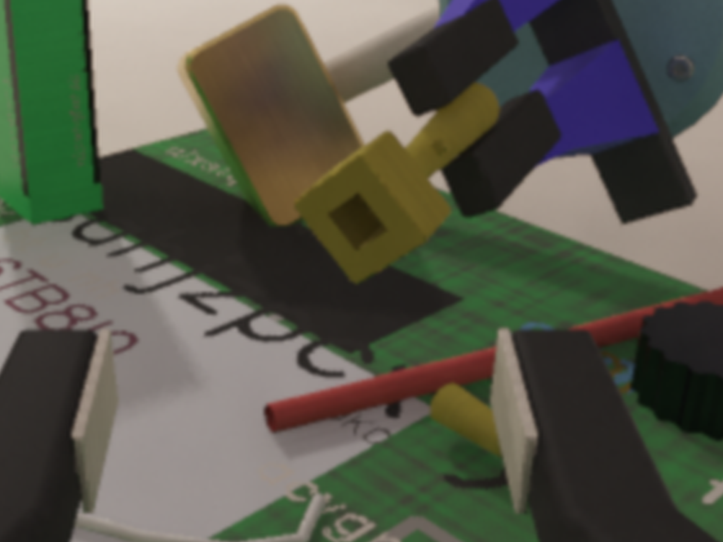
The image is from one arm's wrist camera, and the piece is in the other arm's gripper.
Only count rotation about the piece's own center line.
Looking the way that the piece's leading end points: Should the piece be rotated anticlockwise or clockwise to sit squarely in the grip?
anticlockwise
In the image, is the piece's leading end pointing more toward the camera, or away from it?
toward
